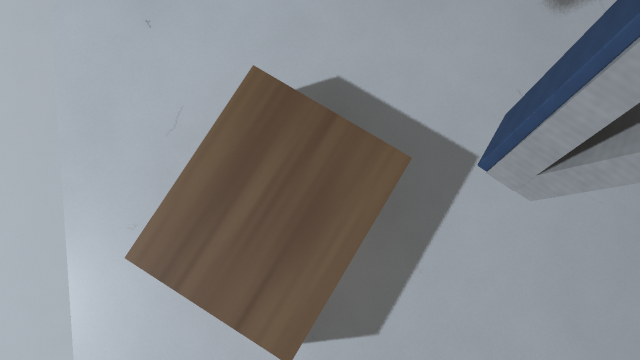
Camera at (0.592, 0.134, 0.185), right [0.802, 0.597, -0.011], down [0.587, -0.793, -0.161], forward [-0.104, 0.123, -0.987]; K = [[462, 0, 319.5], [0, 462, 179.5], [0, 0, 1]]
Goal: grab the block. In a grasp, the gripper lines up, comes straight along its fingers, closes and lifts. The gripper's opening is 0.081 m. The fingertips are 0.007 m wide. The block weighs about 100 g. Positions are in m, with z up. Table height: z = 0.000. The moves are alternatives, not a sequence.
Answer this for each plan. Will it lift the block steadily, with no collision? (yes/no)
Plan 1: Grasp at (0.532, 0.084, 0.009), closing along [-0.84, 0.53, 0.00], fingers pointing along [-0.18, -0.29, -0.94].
no
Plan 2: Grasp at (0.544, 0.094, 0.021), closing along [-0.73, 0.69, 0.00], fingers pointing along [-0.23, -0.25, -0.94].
no
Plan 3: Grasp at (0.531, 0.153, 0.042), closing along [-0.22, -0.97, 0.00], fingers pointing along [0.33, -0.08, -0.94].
no
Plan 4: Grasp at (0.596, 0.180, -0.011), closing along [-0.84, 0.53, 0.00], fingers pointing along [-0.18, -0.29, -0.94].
no
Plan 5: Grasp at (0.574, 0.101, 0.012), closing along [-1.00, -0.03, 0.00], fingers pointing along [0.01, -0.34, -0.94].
yes
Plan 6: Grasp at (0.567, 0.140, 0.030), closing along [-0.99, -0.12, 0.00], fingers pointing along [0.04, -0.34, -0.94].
yes
